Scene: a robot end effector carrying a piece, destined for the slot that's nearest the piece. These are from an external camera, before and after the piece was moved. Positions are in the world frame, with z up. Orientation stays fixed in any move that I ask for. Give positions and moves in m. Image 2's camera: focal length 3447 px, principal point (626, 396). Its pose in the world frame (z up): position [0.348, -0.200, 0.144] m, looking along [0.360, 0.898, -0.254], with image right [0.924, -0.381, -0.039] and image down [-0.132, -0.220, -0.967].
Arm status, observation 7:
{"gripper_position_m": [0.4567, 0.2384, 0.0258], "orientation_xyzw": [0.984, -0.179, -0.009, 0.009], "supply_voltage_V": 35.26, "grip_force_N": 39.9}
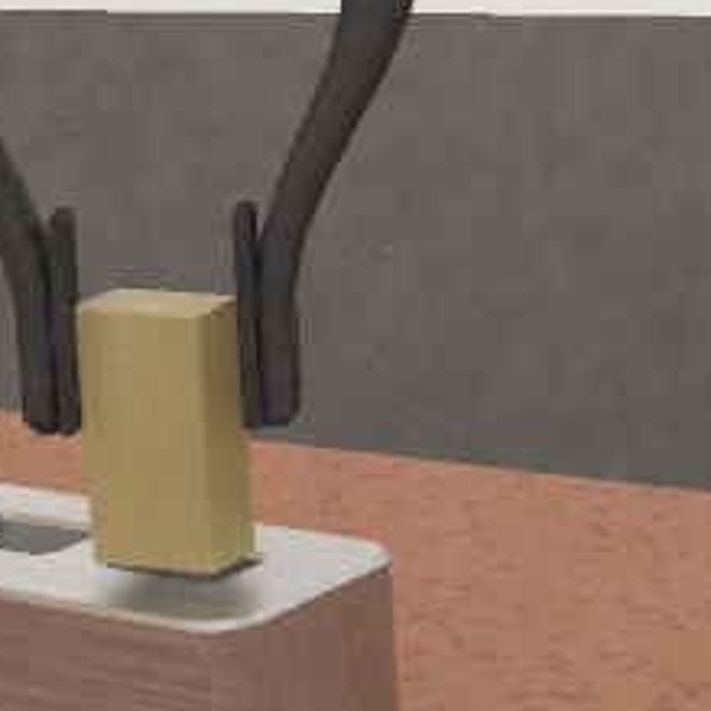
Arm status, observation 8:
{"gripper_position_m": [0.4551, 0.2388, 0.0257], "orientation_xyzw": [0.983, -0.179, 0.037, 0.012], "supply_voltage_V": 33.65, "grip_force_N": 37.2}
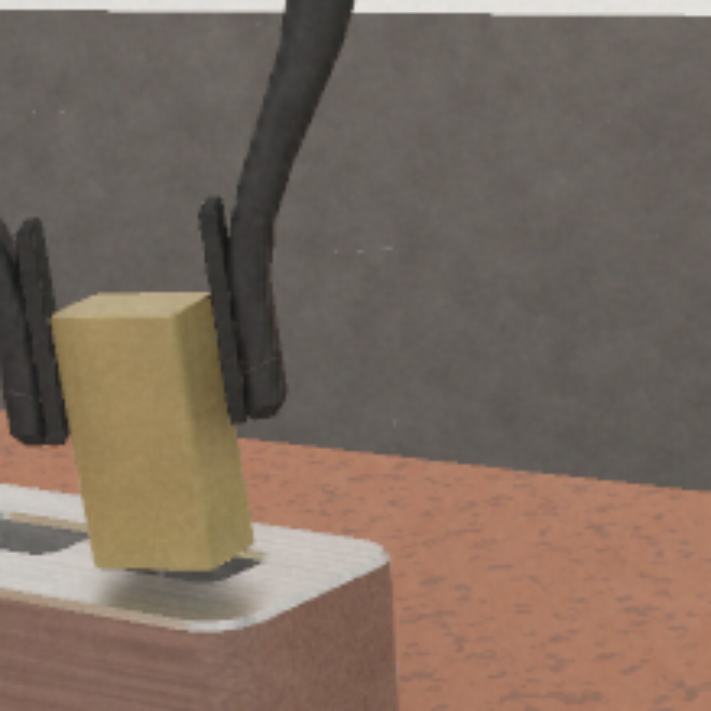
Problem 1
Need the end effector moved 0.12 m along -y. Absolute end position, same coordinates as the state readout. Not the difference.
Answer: [0.4551, 0.1188, 0.0257]
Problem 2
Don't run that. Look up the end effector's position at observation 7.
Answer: [0.4567, 0.2384, 0.0258]
